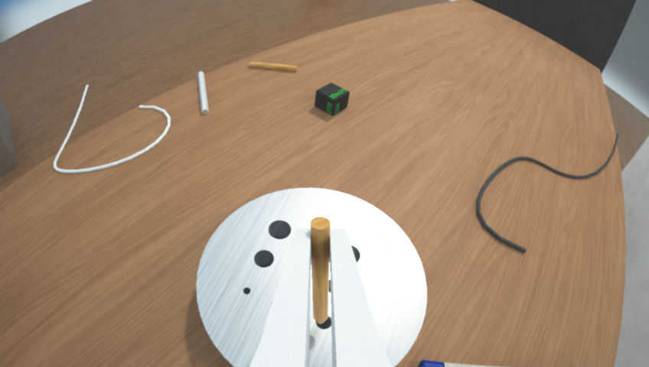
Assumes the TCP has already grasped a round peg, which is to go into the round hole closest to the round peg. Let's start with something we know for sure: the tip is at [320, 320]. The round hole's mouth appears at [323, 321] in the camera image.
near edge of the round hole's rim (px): [321, 328]
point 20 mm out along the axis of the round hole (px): [328, 308]
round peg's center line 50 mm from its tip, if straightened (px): [334, 276]
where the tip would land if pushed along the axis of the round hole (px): [318, 326]
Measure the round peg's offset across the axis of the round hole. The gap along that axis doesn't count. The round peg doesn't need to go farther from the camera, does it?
Yes, it does.
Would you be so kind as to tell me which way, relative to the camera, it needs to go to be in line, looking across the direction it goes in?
Away from the camera
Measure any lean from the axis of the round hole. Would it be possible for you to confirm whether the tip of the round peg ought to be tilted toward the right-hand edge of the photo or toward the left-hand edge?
It ought to be tilted toward the left-hand edge.
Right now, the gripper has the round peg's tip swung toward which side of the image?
Right
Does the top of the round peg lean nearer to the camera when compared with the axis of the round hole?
no
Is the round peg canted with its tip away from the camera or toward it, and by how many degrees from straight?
Tip toward the camera, 14°
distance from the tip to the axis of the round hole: 4.0 mm
